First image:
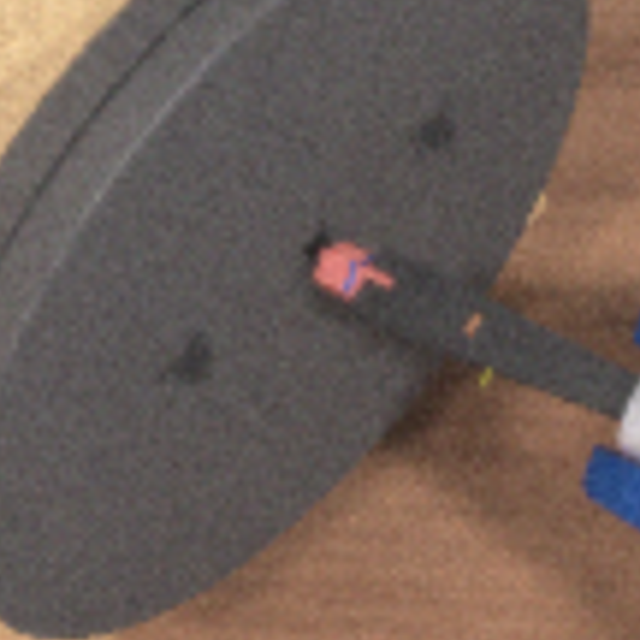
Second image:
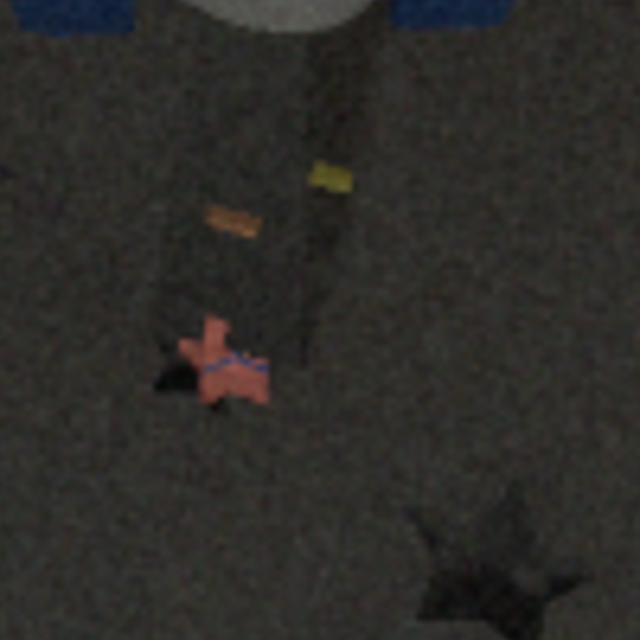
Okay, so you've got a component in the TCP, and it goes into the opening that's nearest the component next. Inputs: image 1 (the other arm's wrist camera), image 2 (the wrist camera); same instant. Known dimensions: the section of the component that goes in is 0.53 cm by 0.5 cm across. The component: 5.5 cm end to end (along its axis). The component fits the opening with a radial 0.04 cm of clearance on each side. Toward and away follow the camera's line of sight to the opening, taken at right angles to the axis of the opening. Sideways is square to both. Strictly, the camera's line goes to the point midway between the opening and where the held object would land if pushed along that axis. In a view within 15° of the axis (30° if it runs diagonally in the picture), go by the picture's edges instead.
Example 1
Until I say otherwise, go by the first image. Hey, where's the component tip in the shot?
(328, 264)
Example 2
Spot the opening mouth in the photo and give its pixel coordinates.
(319, 243)
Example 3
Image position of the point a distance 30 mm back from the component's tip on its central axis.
(563, 369)
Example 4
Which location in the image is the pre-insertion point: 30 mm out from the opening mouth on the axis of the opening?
(534, 405)
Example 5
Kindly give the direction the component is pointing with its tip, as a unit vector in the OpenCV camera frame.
[-0.83, -0.29, 0.48]
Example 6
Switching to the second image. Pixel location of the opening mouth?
(201, 363)
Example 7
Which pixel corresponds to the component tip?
(231, 366)
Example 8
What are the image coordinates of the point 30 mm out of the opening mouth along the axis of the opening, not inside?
(359, 38)
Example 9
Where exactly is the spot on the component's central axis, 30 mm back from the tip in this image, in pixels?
(254, 75)
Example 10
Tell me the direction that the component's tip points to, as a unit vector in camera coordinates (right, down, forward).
[0.01, 0.27, 0.96]
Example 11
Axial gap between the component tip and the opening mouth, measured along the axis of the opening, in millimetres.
3 mm
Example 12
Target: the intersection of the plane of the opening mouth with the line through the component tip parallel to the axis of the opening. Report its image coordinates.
(217, 394)
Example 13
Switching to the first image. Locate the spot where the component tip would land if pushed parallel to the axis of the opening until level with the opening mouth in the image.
(307, 248)
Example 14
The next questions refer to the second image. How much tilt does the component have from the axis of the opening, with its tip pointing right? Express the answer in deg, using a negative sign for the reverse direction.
+9
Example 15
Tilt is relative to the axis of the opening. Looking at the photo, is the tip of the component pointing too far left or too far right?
It's pointing too far right.
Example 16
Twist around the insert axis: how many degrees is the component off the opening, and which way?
17°, counterclockwise
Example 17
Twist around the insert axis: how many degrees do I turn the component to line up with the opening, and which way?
17°, clockwise
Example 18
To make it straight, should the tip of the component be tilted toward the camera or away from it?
The tip should be tilted 10° toward the camera.
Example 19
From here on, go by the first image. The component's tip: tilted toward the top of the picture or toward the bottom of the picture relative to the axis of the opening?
Down
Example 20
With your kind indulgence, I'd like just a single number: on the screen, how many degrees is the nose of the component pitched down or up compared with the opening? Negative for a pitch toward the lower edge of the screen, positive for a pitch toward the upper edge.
-11°
